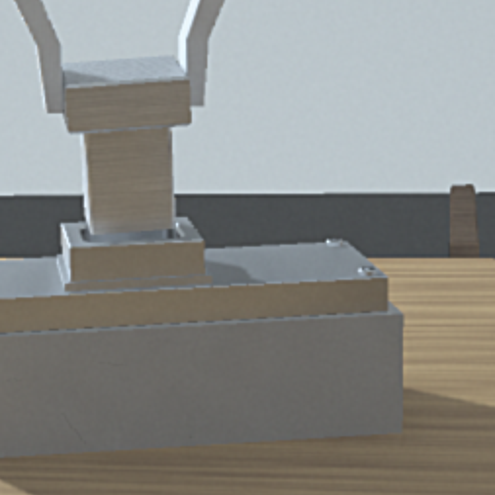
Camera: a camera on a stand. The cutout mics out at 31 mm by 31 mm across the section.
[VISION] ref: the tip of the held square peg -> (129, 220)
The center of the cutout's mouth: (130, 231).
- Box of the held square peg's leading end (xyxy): [84, 206, 176, 235]
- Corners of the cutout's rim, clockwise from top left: (79, 225), (171, 220), (183, 237), (86, 242)
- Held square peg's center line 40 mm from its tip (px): (123, 98)
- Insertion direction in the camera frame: [0.04, 0.96, 0.27]
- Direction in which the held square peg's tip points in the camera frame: [0.06, 0.93, 0.36]
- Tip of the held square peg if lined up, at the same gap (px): (129, 221)
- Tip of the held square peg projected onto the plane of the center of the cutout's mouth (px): (130, 230)

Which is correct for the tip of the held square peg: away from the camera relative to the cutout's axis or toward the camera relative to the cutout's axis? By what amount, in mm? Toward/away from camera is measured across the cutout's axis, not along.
Hard to tell from this view: somewhere between 2.0 mm toward and 13.0 mm away. A closer look or another angle would help.

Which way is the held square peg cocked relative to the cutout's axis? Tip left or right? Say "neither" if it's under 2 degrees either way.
neither

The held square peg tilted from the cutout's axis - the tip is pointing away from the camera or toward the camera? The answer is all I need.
Away
